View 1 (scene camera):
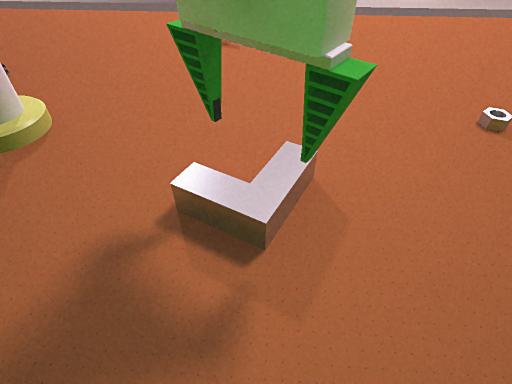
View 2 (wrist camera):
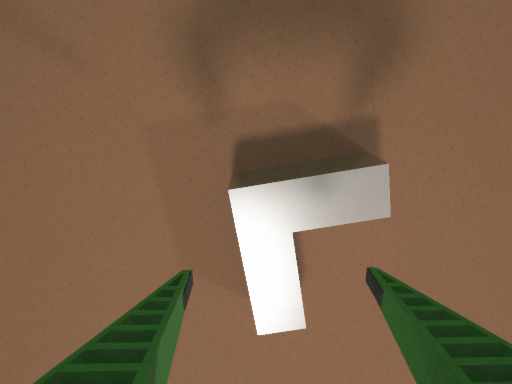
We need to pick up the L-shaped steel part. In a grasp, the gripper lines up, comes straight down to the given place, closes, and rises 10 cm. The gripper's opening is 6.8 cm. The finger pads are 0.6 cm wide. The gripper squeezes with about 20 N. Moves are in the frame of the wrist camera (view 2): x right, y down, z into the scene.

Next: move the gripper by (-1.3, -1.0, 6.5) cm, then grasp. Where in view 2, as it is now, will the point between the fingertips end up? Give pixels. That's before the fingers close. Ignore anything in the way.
(250, 229)

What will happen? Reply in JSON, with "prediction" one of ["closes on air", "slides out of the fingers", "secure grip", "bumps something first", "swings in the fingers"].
{"prediction": "secure grip"}

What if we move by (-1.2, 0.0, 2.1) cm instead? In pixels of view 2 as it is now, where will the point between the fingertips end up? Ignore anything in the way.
(250, 263)

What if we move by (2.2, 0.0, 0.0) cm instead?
(334, 275)

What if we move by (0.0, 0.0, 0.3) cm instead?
(278, 272)

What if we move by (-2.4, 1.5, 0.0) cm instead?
(219, 313)
